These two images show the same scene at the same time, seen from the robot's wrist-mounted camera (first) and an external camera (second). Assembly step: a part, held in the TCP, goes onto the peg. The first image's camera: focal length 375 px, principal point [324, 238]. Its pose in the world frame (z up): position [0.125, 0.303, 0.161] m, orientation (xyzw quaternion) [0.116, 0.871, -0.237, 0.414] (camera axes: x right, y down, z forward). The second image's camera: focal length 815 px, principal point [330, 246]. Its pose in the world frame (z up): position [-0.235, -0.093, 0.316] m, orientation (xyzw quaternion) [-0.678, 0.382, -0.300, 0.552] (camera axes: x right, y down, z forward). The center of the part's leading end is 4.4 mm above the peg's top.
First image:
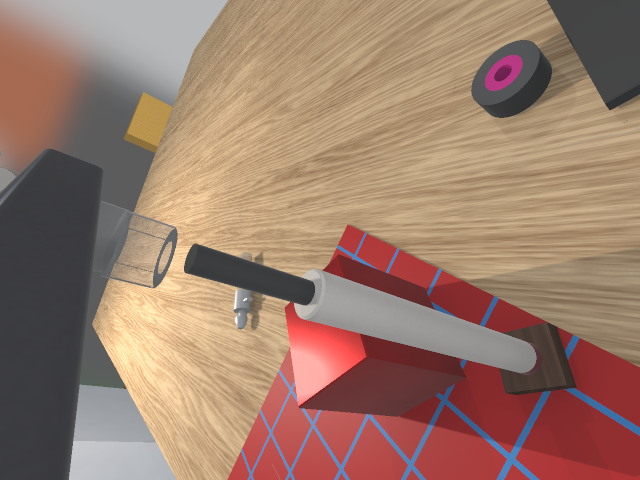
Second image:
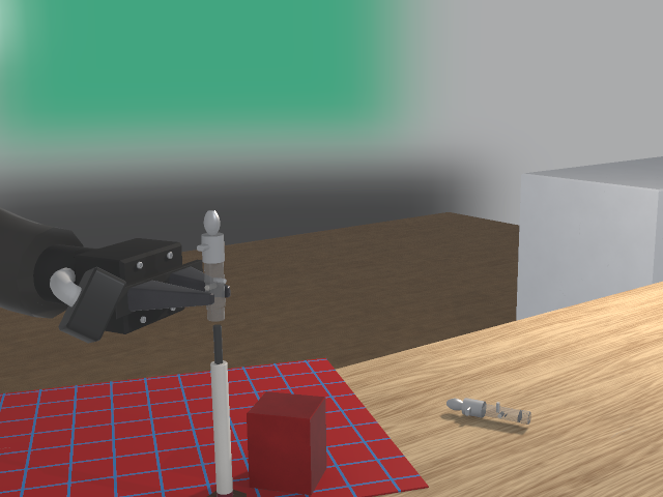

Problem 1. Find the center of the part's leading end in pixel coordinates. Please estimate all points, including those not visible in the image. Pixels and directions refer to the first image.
[164, 257]
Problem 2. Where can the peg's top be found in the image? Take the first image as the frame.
[190, 258]
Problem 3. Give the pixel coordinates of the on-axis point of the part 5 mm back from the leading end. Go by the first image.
[136, 249]
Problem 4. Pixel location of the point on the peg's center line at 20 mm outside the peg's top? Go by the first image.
[70, 222]
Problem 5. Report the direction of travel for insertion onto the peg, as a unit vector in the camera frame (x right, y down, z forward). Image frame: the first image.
[0.78, 0.32, 0.55]
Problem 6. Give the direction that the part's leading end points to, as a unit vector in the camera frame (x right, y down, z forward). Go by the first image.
[0.78, 0.32, 0.55]
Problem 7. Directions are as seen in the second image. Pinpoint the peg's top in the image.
[217, 325]
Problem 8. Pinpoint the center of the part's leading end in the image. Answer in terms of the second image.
[216, 319]
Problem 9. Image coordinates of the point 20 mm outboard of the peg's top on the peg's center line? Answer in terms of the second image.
[215, 298]
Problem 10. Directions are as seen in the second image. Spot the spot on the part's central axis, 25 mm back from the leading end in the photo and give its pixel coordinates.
[214, 285]
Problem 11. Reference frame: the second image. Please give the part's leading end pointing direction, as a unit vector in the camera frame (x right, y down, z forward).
[0.01, 0.98, 0.21]
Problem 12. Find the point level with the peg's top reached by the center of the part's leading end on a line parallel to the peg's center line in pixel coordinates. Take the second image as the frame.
[216, 325]
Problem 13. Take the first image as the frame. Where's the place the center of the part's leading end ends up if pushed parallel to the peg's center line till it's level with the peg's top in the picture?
[188, 264]
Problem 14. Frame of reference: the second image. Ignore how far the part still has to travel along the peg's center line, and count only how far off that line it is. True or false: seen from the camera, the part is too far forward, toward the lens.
False
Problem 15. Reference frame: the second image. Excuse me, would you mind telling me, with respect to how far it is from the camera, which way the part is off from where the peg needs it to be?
Too far from the camera
